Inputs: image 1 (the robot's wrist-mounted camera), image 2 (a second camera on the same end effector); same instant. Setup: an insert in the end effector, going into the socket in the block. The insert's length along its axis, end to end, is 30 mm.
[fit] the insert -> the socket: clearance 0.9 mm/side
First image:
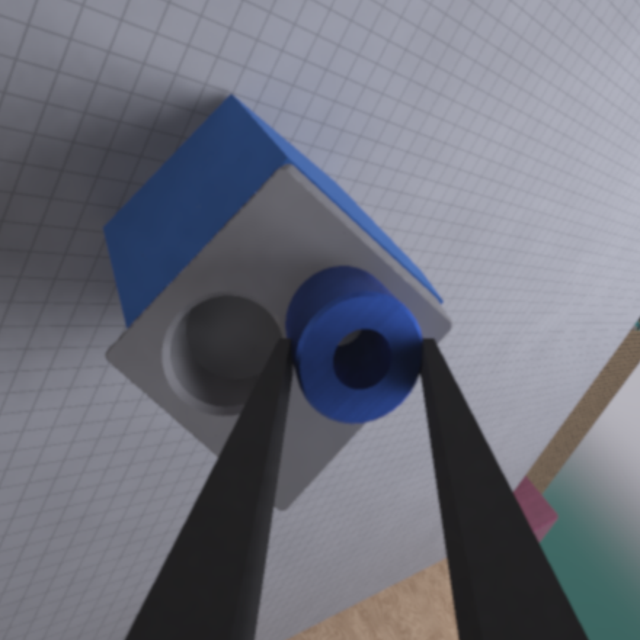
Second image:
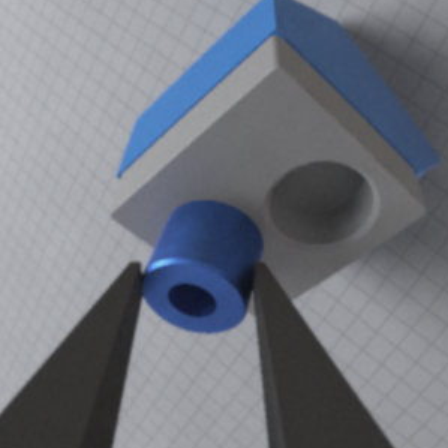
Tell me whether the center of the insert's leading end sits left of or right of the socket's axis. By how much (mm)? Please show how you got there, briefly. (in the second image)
Leading end at x=214, y=239, socket at x=321, y=209
Gap along the axis ≈ 4.4 mm
Pushed straight in, it lands at x=215, y=230
Its miss has a component of 107.4 px left
Scale that way ≈ 2.79 px/mm
Offset = 107.4 / 2.79 = 38.5 mm
Final answer: left, 38.5 mm

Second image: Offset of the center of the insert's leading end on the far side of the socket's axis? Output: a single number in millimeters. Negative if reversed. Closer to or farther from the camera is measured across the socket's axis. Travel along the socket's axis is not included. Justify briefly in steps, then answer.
The second image: leading end at x=214, y=239, socket at x=321, y=209
The first image: leading end at x=340, y=320, socket at x=226, y=353
Let g be the gap along the axis, d the offset away from the second image's camera, and s the offset to the right in the second image
s ≈ -38.5 mm
In the second image it looks 5.6 mm out along the axis: 0.64 g + 0.76 d + 0.12 s = 5.6
In the first image it looks -22.0 mm out along the axis: 0.43 g - 0.8 d + 0.43 s = -22.0
Solving: g = 4.8 mm, d = 9.4 mm
Final answer: +9.4

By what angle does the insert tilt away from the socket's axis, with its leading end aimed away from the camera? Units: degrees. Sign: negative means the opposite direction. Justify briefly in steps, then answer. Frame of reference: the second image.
Leading end at x=214, y=239
30 mm back along its center line: x=192, y=300
If it were straight, that would be at x=207, y=301
The difference has a component of 0.0 px farther from the camera
At about 2.05 px/mm, that's 0.0 / 2.05 = 0.0 mm
Its back end leans asin(0.0 / 30) = 0° that way
Final answer: 0

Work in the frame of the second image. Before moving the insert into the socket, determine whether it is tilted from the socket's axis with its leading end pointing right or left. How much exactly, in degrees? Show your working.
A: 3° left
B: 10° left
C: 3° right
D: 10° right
Leading end at x=214, y=239
30 mm back along its center line: x=192, y=300
If it were straight, that would be at x=207, y=301
The difference has a component of 15.8 px left
At about 3.1 px/mm, that's 15.8 / 3.1 = 5.1 mm
Its back end leans asin(5.1 / 30) = 10° that way, so its leading end points right
Final answer: D
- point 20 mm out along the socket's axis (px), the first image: x=212, y=383
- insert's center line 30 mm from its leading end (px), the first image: x=362, y=358
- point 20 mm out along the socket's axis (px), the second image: x=326, y=248
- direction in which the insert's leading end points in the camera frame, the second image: [0.23, -0.54, 0.81]
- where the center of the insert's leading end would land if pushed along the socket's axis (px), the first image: x=339, y=315
